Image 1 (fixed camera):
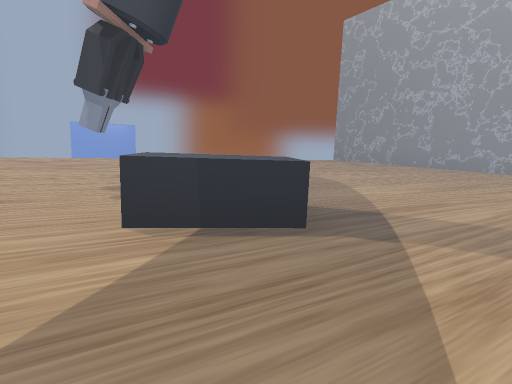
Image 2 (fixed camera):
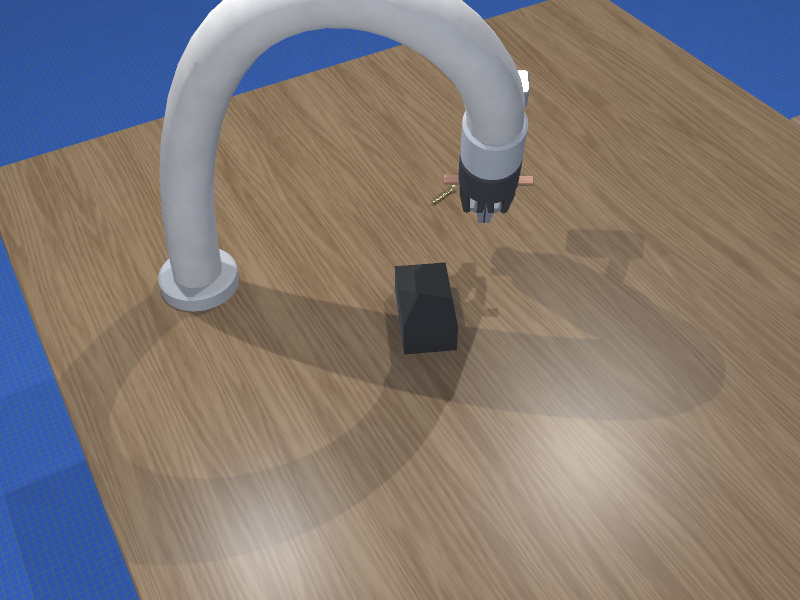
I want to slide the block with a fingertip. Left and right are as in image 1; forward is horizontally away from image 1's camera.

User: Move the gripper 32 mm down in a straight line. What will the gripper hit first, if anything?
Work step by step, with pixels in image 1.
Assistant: Path of the gripper's tip: (91, 129) to (93, 167)
Height above the table: 53 mm to 21 mm
Nothing is in the way.
Answer: Nothing
